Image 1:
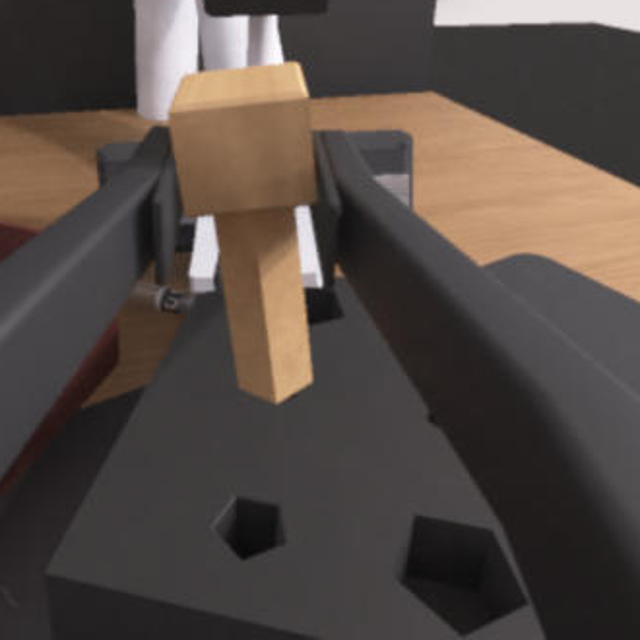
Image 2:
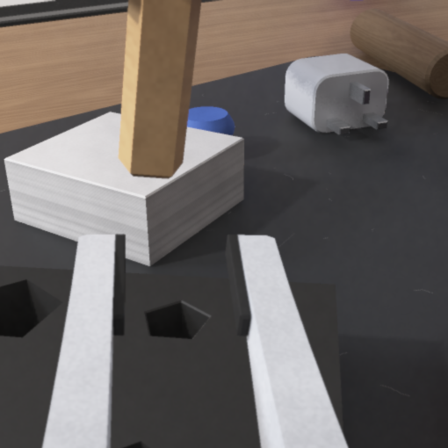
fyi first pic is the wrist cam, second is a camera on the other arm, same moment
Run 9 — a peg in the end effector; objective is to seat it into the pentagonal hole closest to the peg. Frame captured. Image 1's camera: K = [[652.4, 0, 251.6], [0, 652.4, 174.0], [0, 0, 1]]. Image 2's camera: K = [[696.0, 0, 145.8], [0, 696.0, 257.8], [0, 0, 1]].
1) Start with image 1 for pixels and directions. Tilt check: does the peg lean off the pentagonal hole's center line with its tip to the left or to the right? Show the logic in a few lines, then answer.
Tip at [275, 380]
50 mm back along its center line: [250, 175]
If it were straight, that would be at [286, 173]
The difference has a component of 35.9 px to the left
At about 5.13 px/mm, that's 35.9 / 5.13 = 7.0 mm
Its rear end leans asin(7.0 / 50) = 8° that way, so its tip points to the right
Final answer: Right
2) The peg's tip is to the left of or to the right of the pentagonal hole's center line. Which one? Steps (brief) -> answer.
Tip at [275, 380], pentagonal hole at [250, 525]
Gap along the axis ≈ 45.2 mm
Pushed straight in, it lands at [268, 528]
Its miss has a component of 17.9 px to the right
Scale that way ≈ 4.01 px/mm
Offset = 17.9 / 4.01 = 4.5 mm
Final answer: Right
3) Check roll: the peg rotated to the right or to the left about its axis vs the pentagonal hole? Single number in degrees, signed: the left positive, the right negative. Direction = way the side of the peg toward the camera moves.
-12
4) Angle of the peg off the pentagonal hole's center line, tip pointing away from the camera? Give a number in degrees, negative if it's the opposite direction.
1
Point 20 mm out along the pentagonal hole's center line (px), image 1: [252, 464]
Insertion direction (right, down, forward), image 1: [-0.03, 0.93, 0.37]
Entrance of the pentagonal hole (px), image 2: [175, 320]
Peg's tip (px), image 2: [150, 168]
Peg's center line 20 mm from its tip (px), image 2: [157, 88]
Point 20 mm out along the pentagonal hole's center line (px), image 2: [172, 257]
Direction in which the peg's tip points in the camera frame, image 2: [-0.08, 0.87, 0.48]
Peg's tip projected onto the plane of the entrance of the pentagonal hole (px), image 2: [159, 319]
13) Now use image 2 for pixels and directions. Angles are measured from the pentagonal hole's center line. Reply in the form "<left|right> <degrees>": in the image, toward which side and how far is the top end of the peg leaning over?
right 8
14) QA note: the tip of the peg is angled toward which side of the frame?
Left
